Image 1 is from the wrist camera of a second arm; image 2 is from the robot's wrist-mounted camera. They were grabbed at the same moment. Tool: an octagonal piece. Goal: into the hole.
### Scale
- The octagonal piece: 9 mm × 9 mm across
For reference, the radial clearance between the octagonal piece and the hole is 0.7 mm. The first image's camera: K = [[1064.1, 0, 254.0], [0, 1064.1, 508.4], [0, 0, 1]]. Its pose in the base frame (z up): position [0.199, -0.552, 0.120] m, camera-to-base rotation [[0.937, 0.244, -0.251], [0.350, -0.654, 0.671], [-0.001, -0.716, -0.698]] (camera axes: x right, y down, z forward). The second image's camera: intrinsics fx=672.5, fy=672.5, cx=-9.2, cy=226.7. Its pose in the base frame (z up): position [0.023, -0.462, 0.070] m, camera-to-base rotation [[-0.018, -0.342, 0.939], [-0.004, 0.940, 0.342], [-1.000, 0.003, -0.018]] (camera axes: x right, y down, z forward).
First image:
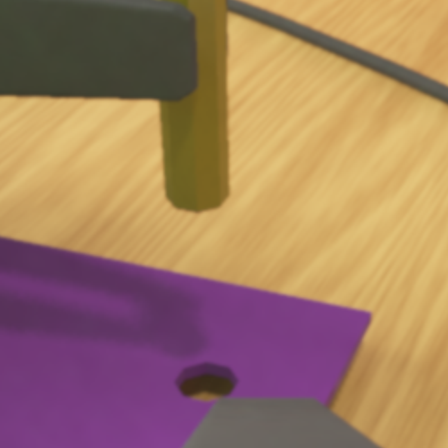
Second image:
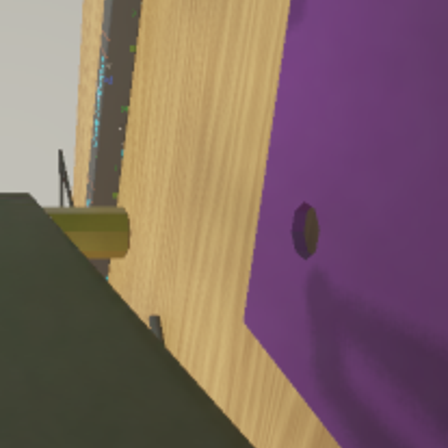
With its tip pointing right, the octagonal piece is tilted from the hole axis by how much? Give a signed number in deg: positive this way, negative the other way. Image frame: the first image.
0
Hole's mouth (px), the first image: (206, 381)
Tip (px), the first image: (197, 198)
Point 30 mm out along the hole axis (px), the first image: (200, 223)
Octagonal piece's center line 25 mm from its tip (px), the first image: (190, 25)
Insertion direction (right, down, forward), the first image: [0.00, 0.72, 0.70]
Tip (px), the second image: (125, 232)
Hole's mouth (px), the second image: (304, 231)
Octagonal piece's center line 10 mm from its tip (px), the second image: (72, 232)
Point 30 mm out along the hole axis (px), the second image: (146, 231)
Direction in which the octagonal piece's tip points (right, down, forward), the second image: [1.00, 0.00, 0.02]
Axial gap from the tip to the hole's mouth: 33.9 mm
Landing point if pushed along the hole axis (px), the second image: (305, 232)
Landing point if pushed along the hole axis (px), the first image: (205, 380)
